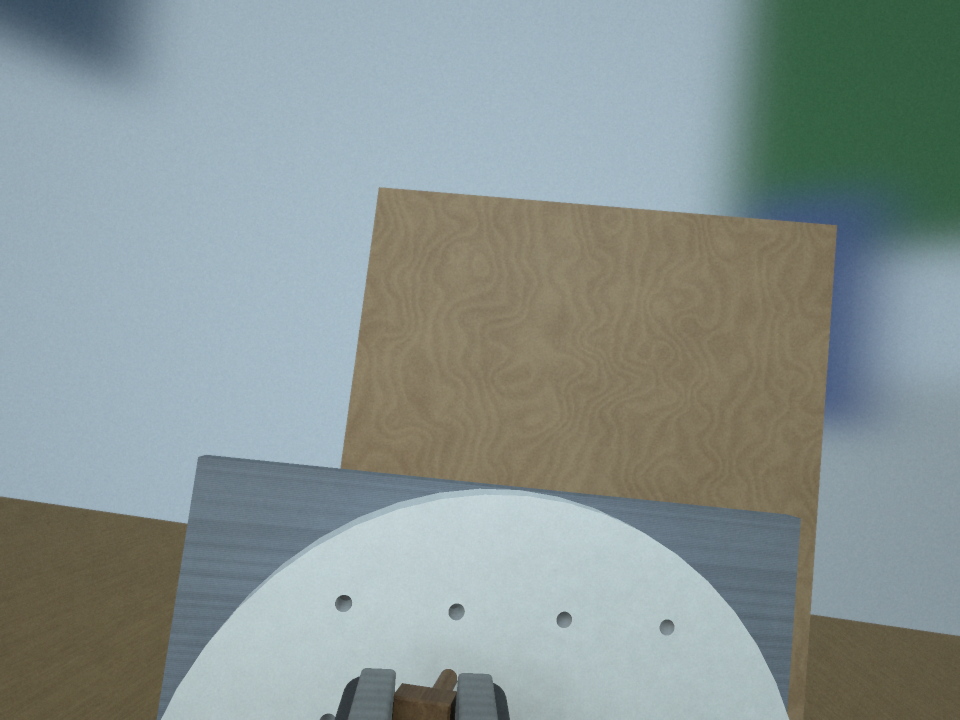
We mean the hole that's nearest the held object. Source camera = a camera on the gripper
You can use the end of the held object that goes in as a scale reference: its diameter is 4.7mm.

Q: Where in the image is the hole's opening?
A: [456, 611]

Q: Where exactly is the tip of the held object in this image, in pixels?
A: [448, 678]

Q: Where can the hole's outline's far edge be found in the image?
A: [458, 620]

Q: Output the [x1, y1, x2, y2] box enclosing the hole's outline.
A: [448, 603, 464, 620]

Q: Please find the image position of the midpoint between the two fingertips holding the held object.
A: [423, 718]

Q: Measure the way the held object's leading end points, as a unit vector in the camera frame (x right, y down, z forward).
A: [0.16, 0.16, 0.97]

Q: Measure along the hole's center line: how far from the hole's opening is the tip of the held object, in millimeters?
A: 29.5 mm

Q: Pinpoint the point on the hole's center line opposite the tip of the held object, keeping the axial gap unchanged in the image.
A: [467, 653]

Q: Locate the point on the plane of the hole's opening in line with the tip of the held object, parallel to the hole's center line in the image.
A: [441, 632]

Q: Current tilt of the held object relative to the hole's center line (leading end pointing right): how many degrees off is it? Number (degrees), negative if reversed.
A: +15

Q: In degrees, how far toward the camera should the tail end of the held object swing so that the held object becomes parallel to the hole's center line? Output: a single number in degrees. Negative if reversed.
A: -9

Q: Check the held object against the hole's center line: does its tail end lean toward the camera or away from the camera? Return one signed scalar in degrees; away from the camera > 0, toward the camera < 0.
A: -9

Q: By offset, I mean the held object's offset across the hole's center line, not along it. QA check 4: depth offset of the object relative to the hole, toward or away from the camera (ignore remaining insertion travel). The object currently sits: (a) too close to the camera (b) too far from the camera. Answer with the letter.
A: b

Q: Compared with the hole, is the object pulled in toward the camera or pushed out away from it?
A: Pushed out

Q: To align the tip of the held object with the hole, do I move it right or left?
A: right

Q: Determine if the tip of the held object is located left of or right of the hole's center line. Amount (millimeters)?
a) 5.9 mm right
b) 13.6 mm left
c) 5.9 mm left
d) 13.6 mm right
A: c
